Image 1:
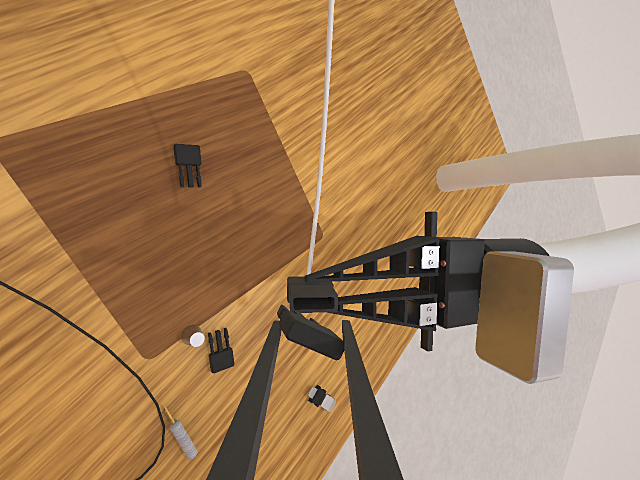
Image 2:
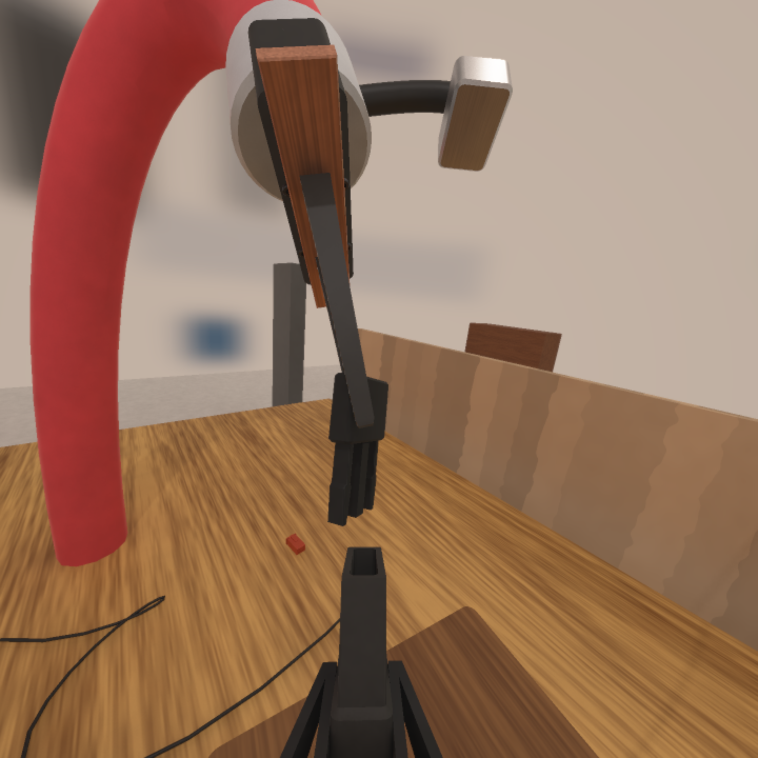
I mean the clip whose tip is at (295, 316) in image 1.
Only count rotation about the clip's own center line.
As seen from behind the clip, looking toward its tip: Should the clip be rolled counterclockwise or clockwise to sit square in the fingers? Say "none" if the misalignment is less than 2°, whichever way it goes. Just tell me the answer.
counterclockwise
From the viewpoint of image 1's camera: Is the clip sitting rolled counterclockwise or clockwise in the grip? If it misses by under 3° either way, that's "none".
clockwise
